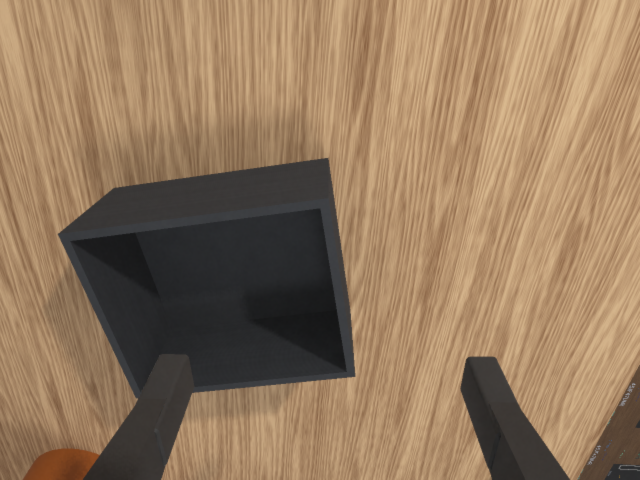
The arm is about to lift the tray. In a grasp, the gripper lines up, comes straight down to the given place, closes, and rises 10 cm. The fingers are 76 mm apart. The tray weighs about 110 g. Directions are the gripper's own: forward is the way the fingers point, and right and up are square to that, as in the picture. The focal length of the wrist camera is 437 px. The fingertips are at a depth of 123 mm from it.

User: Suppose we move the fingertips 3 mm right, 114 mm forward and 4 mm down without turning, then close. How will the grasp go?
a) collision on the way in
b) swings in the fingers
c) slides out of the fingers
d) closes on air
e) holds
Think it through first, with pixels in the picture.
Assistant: Open fingertips: (260, 215) and (407, 216)
Their height above the table: 18 mm
Way in: clear.
The fingers overlap it by 38 mm from their tips.
Width at the pads: 4 mm
Once gripped, the pads press on it head-on.
Weight: about 110 g
Center of mass: (233, 273), 63 mm horizontally from the middle of where it's gripped
The pads can hold that.
Answer: e
